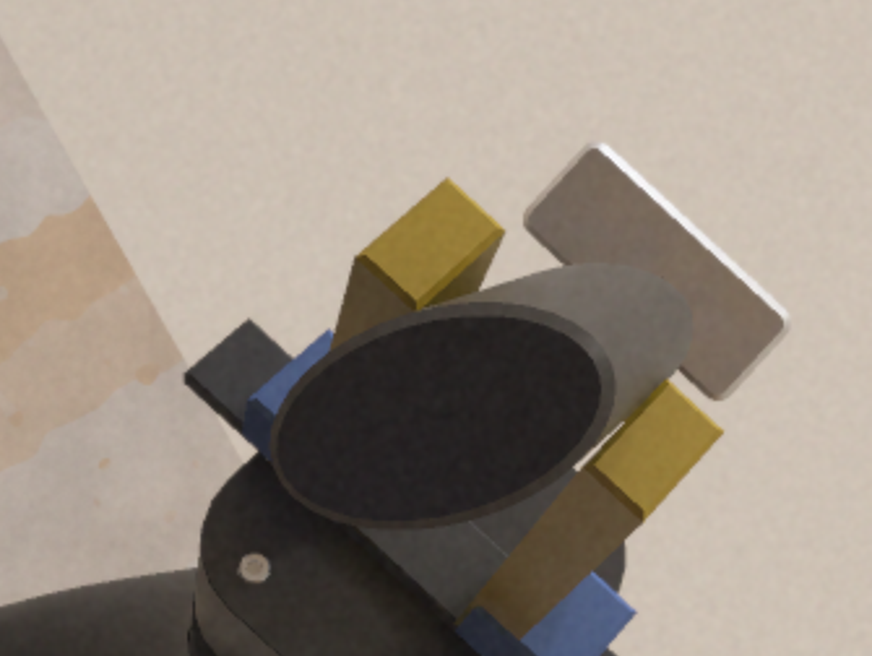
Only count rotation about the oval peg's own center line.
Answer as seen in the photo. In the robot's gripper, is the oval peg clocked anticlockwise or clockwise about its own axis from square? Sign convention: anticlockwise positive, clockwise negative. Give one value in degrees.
-31
